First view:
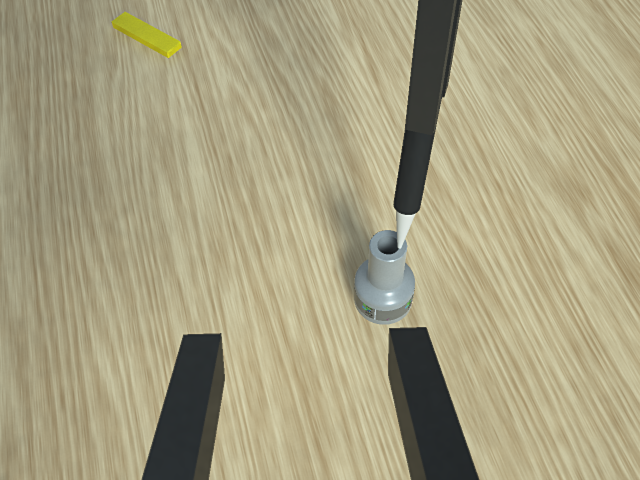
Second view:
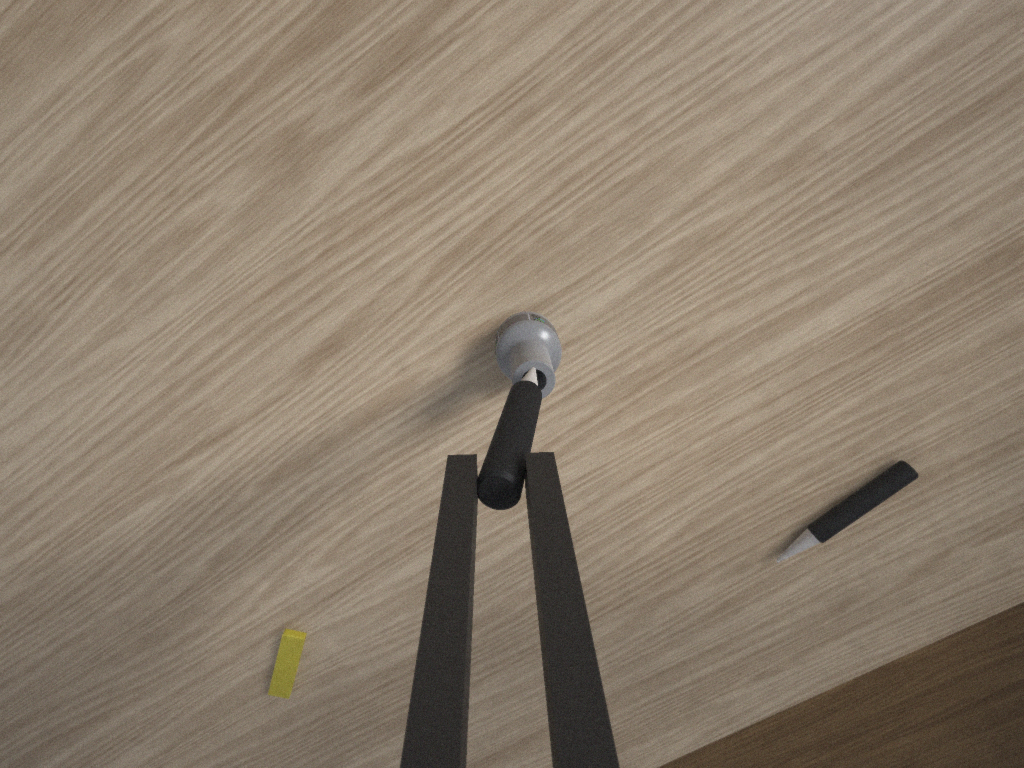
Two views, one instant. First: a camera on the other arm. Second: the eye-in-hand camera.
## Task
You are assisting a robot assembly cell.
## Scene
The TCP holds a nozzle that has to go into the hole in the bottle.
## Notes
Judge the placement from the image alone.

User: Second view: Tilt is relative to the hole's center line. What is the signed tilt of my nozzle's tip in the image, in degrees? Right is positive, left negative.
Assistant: 9°

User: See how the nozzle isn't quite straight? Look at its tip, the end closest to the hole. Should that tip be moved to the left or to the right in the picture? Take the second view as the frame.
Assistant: Left
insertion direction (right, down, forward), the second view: [-0.03, -0.38, 0.92]
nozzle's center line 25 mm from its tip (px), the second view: (525, 396)
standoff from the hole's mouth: 0.3 mm
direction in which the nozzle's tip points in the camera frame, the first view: [-0.03, 0.68, 0.74]
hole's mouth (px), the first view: (388, 245)
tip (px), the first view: (399, 246)
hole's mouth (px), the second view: (533, 381)
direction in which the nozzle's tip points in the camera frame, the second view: [0.14, -0.37, 0.92]

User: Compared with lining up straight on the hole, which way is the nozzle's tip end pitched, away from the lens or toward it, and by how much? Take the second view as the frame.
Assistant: Away from the lens, 2°

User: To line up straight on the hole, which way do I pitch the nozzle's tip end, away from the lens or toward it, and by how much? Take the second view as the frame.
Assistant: Toward the lens, 2°
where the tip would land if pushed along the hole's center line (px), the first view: (399, 247)
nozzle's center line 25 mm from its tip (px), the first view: (406, 204)
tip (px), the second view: (533, 369)

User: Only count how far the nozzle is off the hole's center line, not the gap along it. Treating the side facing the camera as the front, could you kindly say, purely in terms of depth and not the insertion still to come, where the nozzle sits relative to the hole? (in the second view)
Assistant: In front of it

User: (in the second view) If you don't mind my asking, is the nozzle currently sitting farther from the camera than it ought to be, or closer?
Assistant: closer
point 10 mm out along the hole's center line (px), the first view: (389, 231)
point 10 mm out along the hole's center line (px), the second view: (536, 392)
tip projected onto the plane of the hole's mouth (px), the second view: (533, 369)
